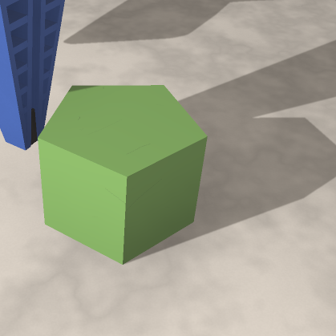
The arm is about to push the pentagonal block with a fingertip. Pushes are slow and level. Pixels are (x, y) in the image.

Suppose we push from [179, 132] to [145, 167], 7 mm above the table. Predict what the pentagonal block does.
It slides along with almost no turn.
